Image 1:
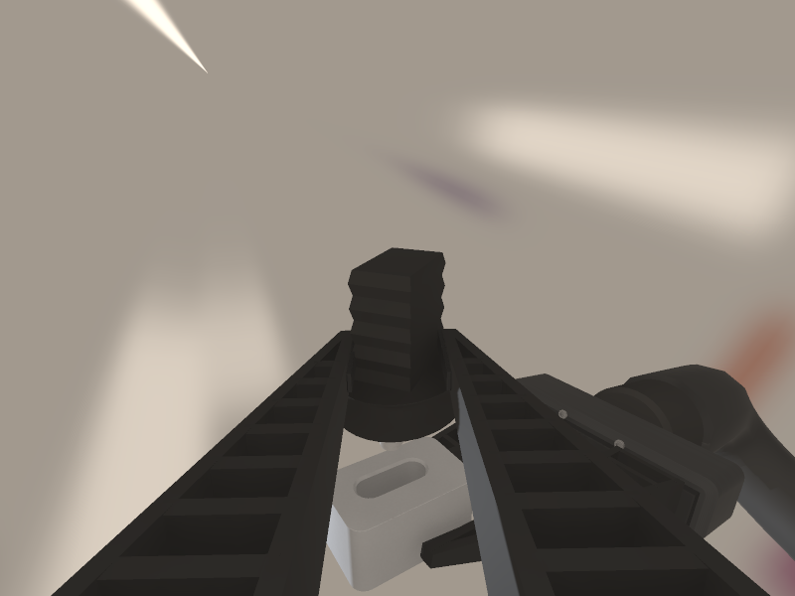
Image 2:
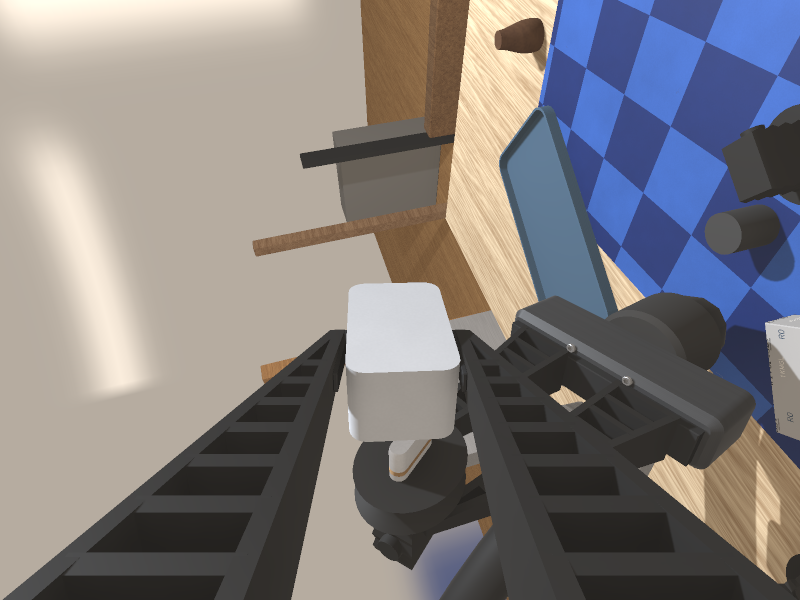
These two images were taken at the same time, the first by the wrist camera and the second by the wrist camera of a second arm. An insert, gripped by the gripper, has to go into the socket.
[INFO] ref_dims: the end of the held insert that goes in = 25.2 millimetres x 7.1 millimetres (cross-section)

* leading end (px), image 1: (400, 429)
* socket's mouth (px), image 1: (391, 476)
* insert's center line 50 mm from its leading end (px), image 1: (400, 293)
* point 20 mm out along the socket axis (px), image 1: (390, 431)
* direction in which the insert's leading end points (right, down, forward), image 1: [0.01, 0.94, 0.34]
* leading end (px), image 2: (411, 432)
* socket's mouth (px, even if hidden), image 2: (392, 381)
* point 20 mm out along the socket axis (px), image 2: (392, 423)
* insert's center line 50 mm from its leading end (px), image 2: (411, 517)
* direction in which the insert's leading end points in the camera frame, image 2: [-0.01, -0.87, -0.50]
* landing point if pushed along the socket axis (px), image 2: (412, 381)
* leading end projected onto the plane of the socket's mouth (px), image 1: (401, 487)
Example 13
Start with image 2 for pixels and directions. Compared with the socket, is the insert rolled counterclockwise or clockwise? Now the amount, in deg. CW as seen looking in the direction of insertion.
counterclockwise, 36°
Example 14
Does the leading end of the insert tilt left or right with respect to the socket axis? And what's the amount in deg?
left, 1°
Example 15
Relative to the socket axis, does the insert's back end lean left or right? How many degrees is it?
right, 1°
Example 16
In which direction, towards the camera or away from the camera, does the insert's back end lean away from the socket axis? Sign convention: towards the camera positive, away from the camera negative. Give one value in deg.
0
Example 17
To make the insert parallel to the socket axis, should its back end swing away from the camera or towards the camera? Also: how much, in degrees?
0°
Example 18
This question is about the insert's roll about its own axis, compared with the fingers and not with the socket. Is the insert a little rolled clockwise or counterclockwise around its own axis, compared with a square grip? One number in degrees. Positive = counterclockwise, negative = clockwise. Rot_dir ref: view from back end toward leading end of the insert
-23
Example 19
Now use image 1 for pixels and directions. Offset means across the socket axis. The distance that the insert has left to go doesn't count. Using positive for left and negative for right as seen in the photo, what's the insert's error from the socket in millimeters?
-4 mm
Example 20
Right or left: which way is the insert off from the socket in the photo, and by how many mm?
Right, 4 mm
